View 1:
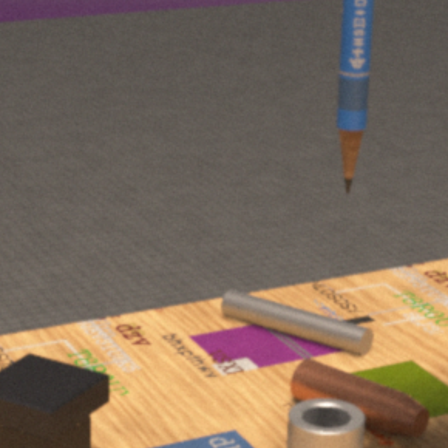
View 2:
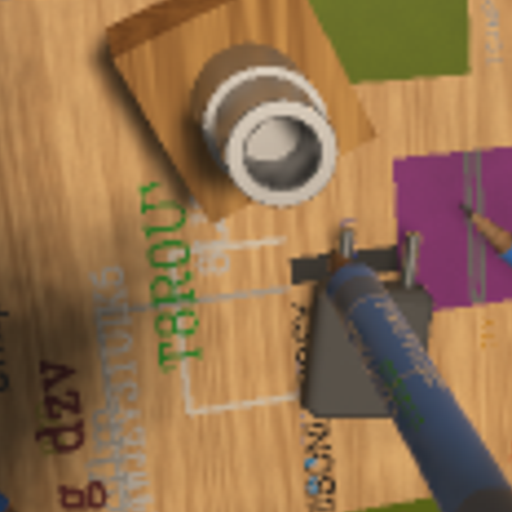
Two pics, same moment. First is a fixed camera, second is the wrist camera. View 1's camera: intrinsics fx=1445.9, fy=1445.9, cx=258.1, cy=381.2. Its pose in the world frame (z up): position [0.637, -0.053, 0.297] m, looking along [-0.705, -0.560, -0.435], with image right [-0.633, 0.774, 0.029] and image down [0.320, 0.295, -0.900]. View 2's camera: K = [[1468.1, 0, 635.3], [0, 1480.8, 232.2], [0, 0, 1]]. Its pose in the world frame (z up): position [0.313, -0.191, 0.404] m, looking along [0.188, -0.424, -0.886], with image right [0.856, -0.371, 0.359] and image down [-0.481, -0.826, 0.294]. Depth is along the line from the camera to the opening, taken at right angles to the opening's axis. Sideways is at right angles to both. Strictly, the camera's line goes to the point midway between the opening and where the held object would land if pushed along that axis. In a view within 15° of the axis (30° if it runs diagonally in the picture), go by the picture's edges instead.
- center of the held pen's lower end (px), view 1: [347, 193]
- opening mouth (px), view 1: [326, 415]
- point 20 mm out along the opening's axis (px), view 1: [329, 355]
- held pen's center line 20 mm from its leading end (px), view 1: [351, 124]
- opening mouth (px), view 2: [282, 154]
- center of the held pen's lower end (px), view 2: [331, 251]
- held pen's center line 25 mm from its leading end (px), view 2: [360, 300]
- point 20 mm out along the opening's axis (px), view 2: [297, 179]
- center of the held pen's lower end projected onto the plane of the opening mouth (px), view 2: [272, 147]
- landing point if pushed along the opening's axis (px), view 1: [334, 416]

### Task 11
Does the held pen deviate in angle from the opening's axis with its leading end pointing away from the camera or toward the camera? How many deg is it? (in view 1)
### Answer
0°
